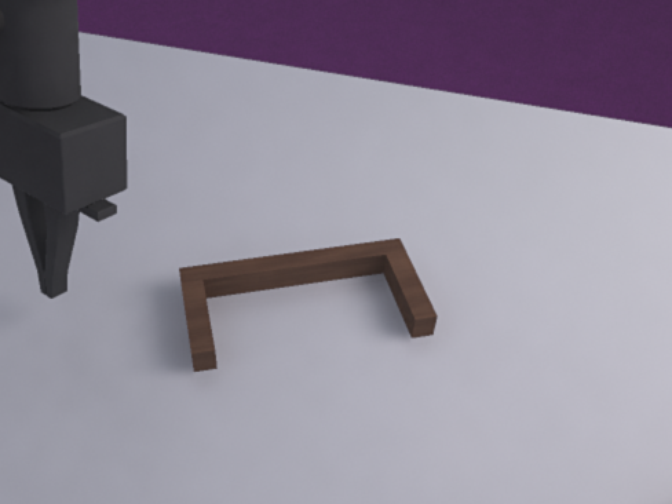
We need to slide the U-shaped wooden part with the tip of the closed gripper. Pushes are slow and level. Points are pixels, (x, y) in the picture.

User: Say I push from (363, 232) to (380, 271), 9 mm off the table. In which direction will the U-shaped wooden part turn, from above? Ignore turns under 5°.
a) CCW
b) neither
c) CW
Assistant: c
